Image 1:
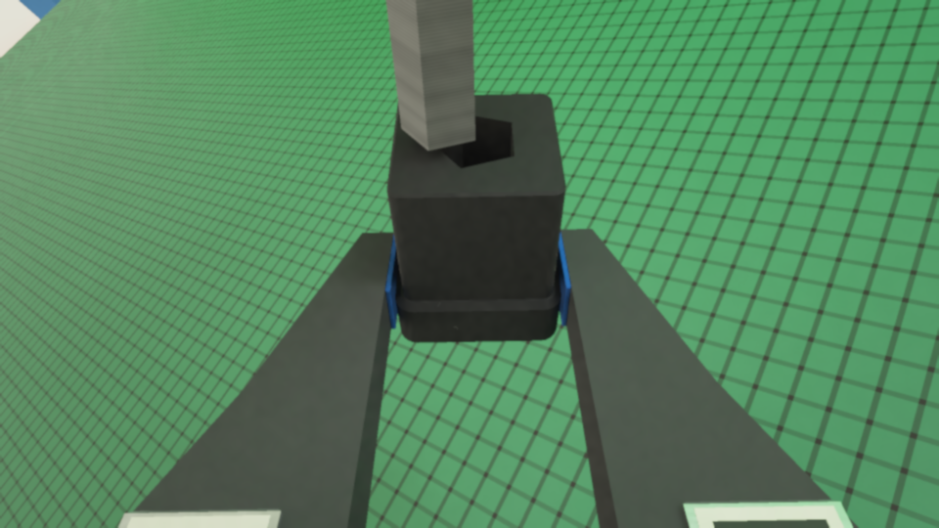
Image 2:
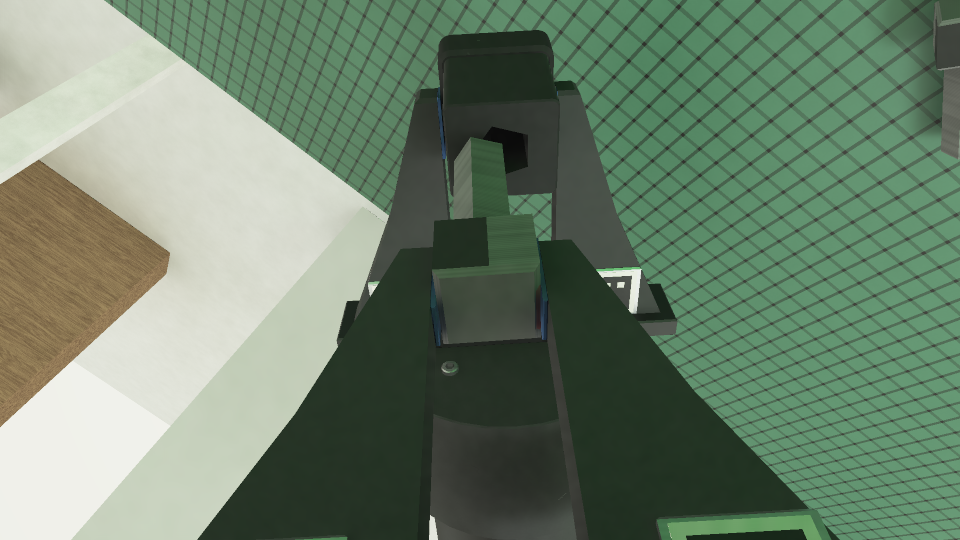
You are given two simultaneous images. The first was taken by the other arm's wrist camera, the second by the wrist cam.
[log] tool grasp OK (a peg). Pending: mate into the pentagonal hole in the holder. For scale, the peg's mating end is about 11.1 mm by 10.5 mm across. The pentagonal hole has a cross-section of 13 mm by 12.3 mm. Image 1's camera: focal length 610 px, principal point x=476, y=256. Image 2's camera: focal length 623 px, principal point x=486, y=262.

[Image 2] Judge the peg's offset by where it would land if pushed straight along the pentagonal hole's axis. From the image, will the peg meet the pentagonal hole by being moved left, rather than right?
No
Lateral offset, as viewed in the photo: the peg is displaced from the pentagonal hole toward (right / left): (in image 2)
Left
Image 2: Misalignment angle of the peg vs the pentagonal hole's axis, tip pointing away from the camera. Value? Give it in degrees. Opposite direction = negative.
2
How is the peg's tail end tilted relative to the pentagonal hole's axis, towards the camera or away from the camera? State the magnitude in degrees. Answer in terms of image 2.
Towards, 2 degrees
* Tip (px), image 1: x=441, y=127
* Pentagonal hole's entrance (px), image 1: x=475, y=139
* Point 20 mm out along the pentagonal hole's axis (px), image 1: x=473, y=6
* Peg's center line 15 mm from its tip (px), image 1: x=435, y=26
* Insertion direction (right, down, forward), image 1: [0.01, 0.66, 0.75]
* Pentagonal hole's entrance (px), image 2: x=502, y=152
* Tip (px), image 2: x=481, y=159
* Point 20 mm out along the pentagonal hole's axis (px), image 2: x=508, y=207
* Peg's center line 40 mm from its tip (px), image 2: x=487, y=282
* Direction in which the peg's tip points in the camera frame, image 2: [-0.04, -0.64, 0.77]
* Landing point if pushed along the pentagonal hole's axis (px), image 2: x=480, y=153
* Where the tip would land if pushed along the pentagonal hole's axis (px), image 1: x=442, y=140
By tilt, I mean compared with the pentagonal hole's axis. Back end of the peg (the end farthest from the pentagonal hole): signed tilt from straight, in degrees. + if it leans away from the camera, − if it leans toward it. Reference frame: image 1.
2°
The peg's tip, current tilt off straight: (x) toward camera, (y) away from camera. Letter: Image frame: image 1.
x
